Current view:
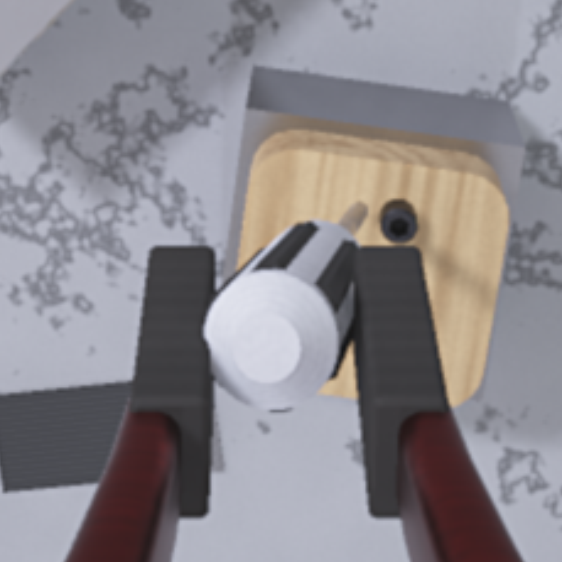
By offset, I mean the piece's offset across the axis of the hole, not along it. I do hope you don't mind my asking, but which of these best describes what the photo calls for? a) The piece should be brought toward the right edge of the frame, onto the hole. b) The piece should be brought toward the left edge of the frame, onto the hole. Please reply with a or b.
a

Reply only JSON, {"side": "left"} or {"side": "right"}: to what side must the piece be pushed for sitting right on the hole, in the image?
{"side": "right"}

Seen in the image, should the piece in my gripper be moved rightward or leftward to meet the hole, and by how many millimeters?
Rightward, 6 mm

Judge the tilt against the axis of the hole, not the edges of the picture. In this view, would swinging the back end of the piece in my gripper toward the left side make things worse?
Yes

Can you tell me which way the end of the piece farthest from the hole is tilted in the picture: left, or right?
Left

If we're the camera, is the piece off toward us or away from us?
toward us

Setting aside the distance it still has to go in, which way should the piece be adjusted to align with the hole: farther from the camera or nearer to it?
Farther

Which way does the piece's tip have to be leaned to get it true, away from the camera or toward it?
Toward
